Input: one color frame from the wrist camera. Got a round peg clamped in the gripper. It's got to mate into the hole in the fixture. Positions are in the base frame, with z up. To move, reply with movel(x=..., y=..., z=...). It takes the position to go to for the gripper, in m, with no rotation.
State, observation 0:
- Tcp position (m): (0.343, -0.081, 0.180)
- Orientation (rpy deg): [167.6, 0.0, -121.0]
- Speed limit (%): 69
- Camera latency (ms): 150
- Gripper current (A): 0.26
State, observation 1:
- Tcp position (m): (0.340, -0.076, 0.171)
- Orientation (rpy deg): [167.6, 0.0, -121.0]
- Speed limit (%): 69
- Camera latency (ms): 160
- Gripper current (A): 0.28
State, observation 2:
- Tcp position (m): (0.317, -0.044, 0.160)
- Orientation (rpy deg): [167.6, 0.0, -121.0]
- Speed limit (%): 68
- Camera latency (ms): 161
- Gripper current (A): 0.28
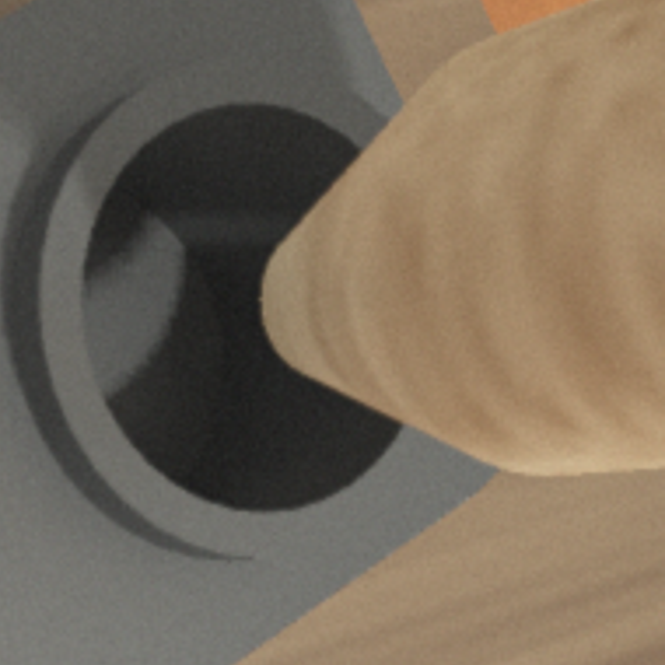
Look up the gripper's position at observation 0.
(0.343, -0.081, 0.180)
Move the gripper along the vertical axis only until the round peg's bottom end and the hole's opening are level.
movel(x=0.317, y=-0.044, z=0.158)
